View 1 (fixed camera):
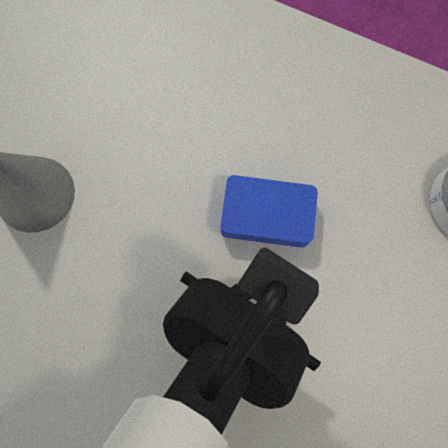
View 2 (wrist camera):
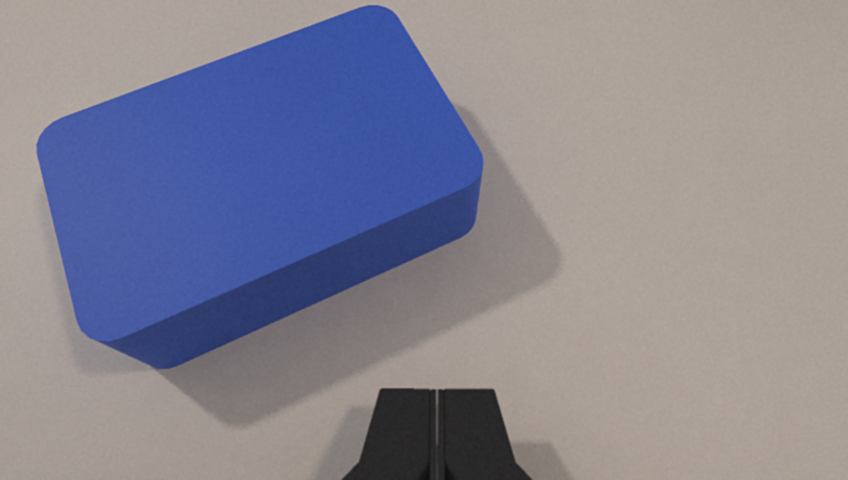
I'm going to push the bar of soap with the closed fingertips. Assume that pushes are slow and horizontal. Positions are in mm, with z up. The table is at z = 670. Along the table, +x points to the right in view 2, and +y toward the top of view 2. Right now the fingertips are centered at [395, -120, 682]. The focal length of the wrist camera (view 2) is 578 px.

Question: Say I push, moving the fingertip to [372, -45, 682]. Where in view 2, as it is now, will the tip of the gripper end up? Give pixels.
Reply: [340, 99]

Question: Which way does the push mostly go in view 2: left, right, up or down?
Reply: up

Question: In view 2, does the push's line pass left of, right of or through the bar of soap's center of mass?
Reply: Right of it

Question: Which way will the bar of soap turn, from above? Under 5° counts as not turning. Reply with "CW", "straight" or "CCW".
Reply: CCW
